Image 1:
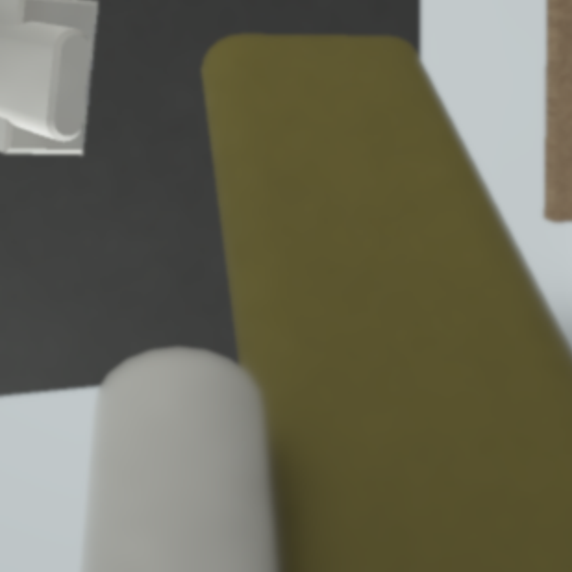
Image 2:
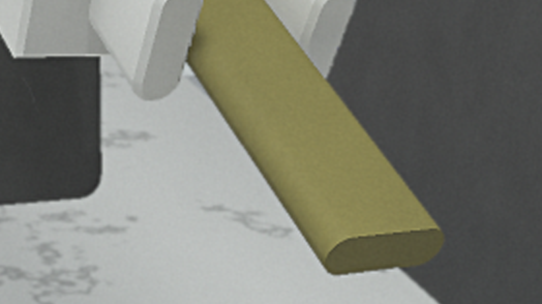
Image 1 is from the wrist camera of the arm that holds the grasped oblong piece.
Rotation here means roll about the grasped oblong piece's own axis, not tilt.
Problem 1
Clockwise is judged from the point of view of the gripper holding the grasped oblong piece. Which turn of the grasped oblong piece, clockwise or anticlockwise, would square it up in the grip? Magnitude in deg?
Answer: anticlockwise, 1.8°

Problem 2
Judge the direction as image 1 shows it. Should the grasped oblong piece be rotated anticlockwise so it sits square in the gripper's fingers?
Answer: yes
